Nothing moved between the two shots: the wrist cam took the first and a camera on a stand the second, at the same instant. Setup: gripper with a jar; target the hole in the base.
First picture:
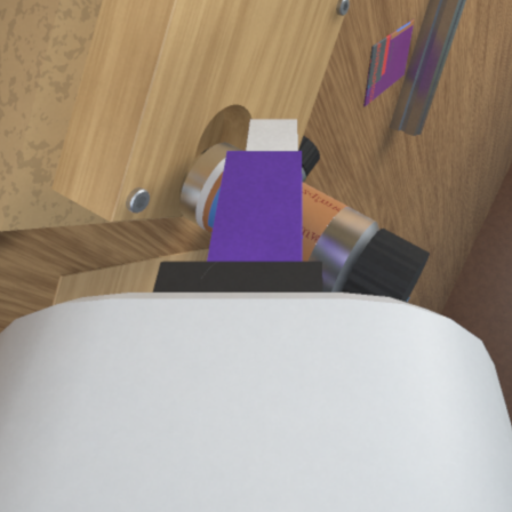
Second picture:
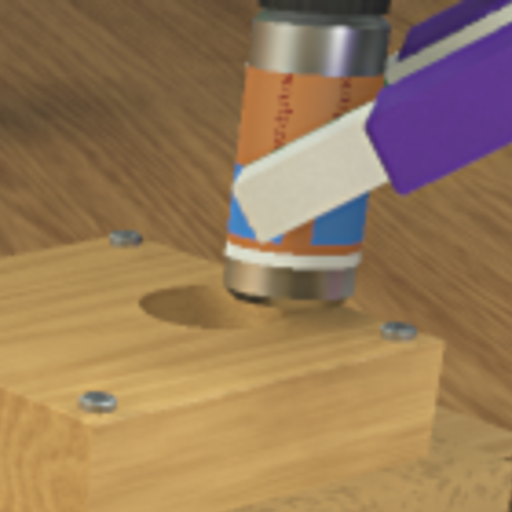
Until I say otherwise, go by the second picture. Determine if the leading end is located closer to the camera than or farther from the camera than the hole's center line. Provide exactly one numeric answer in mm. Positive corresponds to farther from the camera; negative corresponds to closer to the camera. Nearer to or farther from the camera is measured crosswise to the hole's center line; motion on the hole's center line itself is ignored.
-0.9
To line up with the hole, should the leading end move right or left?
left
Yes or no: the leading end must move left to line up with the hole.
yes
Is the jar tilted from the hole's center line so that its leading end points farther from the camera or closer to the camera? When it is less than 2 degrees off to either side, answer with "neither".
closer
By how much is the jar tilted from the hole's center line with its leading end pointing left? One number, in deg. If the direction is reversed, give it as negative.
1
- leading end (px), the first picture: (203, 178)
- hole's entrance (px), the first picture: (225, 148)
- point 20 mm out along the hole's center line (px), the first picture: (285, 174)
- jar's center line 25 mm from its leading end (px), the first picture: (281, 222)
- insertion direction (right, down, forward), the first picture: [-0.84, -0.36, 0.40]
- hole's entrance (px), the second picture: (212, 307)
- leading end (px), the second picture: (287, 299)
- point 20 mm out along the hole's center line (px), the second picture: (224, 192)
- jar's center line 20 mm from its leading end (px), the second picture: (301, 180)
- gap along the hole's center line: 2.5 mm
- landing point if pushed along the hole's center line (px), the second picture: (285, 313)
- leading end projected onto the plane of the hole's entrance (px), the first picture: (196, 174)
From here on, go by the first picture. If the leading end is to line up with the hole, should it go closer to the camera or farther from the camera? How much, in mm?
7.7 mm farther
